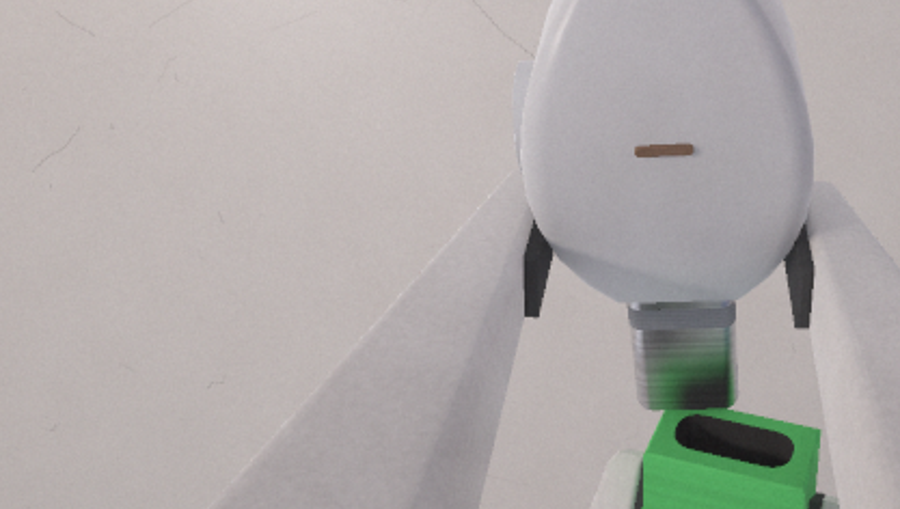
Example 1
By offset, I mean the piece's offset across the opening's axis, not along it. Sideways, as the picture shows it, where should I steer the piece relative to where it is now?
Further right
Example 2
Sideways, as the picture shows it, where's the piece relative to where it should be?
Too far left
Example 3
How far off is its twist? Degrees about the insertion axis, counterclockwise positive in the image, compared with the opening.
+16
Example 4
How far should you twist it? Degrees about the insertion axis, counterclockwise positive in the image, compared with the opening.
-16
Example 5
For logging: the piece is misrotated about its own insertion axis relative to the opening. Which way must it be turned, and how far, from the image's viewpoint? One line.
clockwise 16 degrees
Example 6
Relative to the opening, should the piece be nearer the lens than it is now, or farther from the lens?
Nearer
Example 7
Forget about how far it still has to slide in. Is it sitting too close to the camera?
No
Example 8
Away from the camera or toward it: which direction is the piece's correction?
Toward the camera.
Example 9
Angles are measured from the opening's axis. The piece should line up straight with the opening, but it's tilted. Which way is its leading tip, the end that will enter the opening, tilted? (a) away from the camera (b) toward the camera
a
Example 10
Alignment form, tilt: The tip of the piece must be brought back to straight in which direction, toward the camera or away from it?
The tip must be brought back 7° toward the camera.
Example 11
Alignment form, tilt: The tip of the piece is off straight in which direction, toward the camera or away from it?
The tip is off straight by 7° away from the camera.
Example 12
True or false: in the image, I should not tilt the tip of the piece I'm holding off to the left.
False
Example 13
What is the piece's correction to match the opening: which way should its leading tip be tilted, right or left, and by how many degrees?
Left, 4 degrees
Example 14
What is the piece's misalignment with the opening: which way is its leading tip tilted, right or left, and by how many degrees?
Right, 4 degrees
